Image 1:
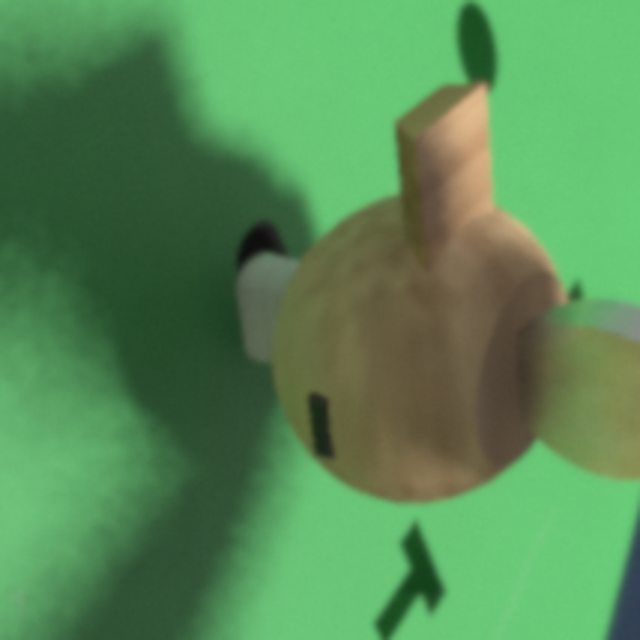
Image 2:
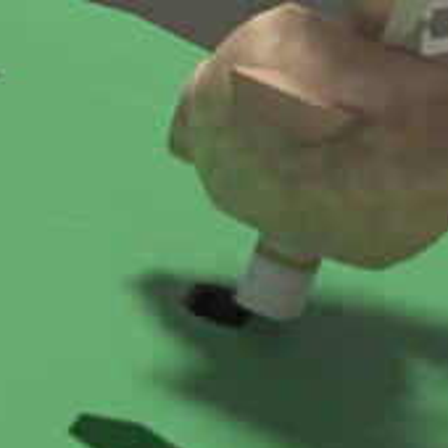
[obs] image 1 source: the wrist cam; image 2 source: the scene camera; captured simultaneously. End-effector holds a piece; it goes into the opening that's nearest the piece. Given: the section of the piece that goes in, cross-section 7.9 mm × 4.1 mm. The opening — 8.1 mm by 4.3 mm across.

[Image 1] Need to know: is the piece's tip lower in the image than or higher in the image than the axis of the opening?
Lower

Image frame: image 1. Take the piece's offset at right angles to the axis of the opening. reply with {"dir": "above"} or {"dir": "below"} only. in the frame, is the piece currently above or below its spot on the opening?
{"dir": "below"}

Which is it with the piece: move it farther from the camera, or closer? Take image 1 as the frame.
Move it farther from the camera, 2.7 mm.

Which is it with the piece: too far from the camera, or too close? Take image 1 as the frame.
Too close to the camera, 2.7 mm.

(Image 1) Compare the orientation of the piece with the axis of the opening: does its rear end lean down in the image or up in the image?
Down

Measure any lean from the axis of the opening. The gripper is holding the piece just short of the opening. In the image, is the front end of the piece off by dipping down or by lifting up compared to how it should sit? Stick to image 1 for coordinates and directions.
up

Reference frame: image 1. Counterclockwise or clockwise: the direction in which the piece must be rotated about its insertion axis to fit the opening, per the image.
counterclockwise

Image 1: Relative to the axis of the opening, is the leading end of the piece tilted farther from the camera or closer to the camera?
Closer

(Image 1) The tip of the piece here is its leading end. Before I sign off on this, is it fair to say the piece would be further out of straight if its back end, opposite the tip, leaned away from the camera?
Yes
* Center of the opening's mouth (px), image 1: [270, 279]
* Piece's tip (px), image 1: [258, 306]
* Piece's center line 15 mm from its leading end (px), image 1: [450, 351]
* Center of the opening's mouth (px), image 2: [220, 305]
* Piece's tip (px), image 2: [267, 307]
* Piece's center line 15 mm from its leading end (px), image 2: [344, 114]
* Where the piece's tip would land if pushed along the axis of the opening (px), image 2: [261, 322]
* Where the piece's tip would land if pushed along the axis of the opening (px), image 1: [243, 305]

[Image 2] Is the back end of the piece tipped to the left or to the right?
right

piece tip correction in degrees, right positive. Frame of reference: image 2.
2
